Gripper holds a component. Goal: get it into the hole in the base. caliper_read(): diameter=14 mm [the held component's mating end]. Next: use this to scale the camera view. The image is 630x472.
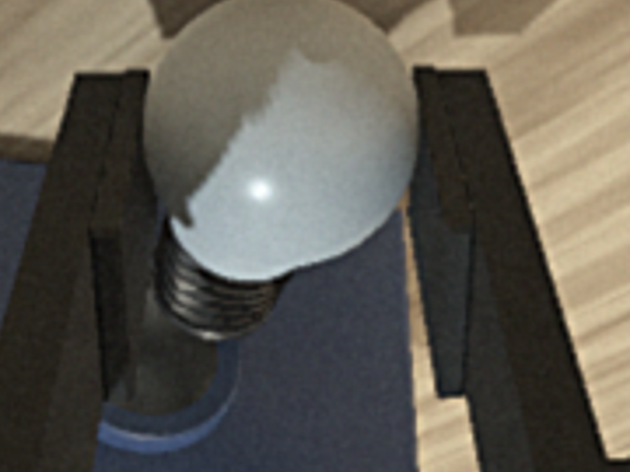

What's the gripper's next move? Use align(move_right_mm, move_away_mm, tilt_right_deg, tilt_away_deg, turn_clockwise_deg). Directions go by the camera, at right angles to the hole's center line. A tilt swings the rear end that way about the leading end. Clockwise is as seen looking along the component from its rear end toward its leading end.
align(-3.3, -6.8, 0, 0, 0)

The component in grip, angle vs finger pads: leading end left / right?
left
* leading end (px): (212, 283)
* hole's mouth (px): (149, 350)
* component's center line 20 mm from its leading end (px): (256, 183)
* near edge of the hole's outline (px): (124, 409)
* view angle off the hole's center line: 27 degrees
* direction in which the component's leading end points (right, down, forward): [-0.25, 0.59, 0.77]
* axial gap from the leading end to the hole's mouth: 6.4 mm
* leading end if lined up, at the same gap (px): (159, 324)
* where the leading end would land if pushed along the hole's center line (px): (199, 311)
